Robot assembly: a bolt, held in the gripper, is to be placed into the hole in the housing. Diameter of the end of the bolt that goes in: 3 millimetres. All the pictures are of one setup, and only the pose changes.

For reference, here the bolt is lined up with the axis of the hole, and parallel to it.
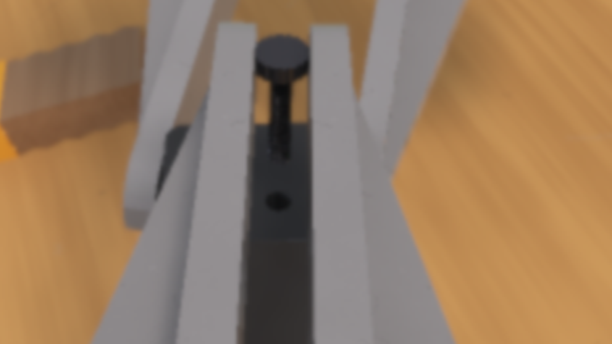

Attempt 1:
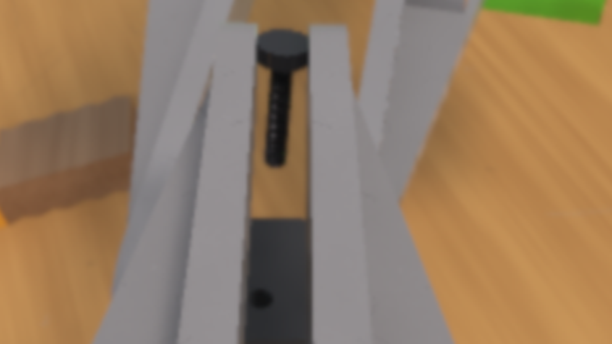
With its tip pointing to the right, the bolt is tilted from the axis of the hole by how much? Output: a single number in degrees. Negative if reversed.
-2

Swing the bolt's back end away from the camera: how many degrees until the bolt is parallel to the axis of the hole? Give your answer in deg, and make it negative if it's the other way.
-7

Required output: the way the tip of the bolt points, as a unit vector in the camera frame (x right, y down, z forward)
[-0.09, 0.92, 0.39]

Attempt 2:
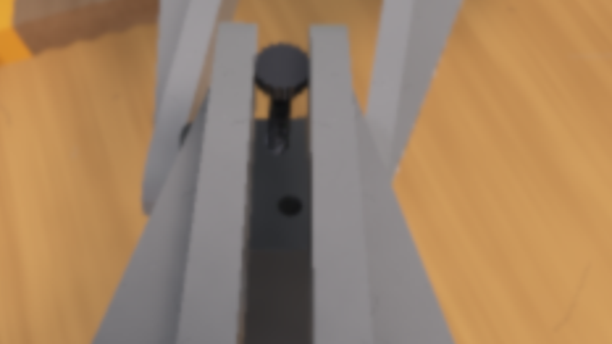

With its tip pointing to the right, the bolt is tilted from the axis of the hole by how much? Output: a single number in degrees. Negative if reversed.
-1

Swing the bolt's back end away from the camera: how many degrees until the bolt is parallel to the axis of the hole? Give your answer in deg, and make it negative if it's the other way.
+5

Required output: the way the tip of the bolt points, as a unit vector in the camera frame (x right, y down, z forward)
[-0.07, 0.69, 0.72]

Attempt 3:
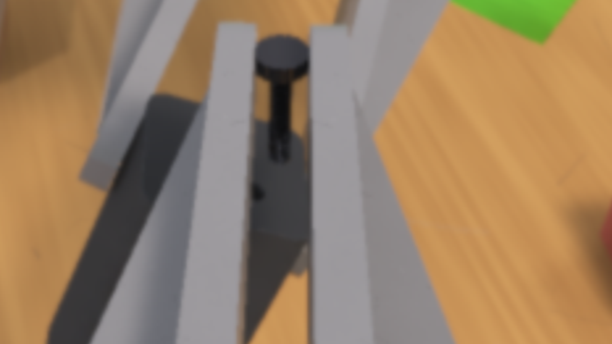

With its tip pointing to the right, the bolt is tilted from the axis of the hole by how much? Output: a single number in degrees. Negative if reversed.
+19

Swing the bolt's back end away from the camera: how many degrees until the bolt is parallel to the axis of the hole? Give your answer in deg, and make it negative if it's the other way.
+9

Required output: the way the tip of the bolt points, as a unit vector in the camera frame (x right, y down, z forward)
[-0.05, 0.85, 0.53]

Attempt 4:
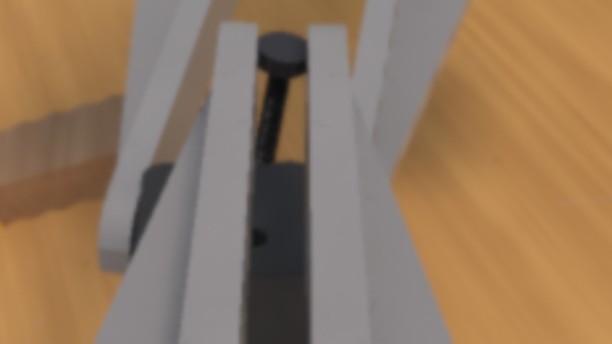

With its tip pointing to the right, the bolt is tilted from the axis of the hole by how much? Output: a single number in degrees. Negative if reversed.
-8

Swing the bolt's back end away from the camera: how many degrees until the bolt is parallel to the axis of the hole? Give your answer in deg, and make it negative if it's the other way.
0

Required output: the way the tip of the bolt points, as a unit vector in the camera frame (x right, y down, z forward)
[-0.18, 0.88, 0.45]

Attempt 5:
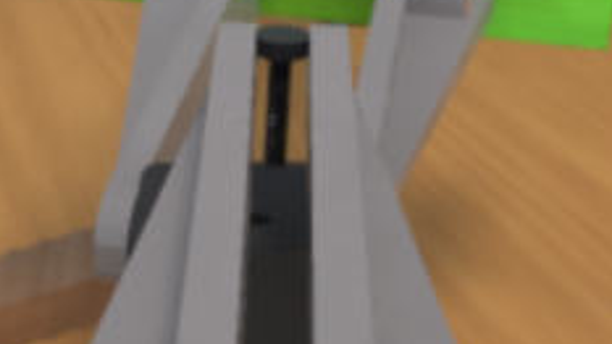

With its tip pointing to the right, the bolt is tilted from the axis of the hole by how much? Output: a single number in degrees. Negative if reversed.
-2

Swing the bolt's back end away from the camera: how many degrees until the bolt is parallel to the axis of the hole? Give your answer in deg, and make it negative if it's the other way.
-1

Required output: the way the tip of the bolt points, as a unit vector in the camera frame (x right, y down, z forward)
[-0.07, 0.96, 0.26]

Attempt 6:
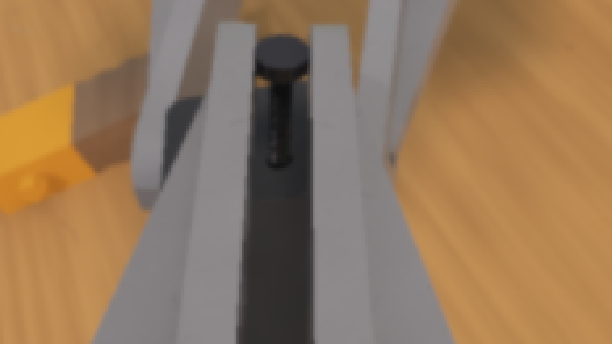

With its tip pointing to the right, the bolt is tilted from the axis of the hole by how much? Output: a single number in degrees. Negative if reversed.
-9

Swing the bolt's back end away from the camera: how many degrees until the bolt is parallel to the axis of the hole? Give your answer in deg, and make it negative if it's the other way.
+2

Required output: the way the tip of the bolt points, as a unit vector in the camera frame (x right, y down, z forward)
[-0.05, 0.85, 0.53]

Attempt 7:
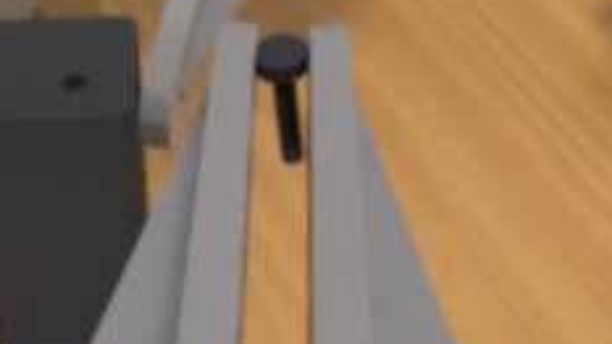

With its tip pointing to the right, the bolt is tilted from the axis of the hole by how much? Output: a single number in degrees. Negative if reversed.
+6

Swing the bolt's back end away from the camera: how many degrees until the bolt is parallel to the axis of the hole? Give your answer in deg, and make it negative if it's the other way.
-1

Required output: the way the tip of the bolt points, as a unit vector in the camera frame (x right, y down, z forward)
[0.07, 0.85, 0.53]
